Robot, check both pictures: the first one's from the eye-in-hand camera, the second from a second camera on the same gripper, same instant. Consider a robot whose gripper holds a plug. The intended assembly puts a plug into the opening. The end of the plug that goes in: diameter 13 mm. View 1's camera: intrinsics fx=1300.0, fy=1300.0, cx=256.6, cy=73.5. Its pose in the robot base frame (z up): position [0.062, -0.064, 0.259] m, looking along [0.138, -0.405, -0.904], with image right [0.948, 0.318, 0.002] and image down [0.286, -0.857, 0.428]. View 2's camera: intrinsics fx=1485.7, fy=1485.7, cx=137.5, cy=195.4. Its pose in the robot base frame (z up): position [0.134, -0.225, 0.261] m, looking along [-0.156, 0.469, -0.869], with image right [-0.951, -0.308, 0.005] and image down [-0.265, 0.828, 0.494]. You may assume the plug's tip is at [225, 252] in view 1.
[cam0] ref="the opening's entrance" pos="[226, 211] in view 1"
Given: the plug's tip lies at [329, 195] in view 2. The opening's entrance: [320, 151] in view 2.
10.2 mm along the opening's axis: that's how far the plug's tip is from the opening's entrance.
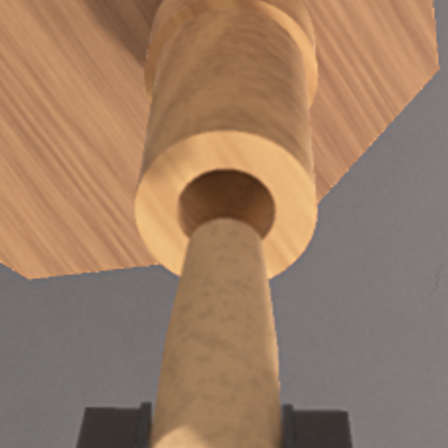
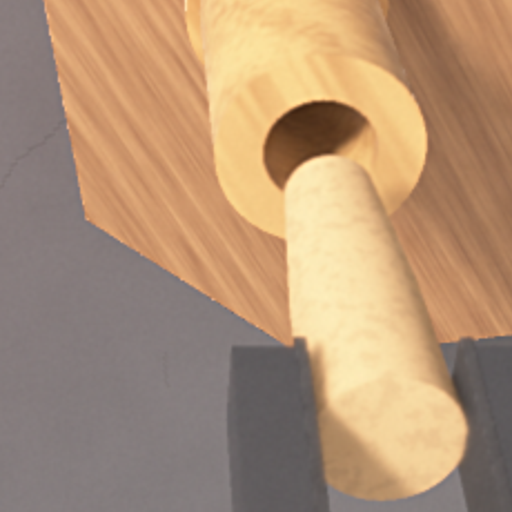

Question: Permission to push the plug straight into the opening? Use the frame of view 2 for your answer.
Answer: Yes. It's lined up and straight, so slide it straight in.
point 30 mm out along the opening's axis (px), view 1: [221, 347]
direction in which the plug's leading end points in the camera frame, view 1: [0.00, -0.41, 0.91]
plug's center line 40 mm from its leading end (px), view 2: [384, 426]
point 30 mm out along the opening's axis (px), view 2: [353, 292]
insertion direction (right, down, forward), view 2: [-0.01, -0.49, 0.87]
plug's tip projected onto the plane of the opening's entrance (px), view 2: [319, 152]
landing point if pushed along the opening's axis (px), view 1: [226, 211]
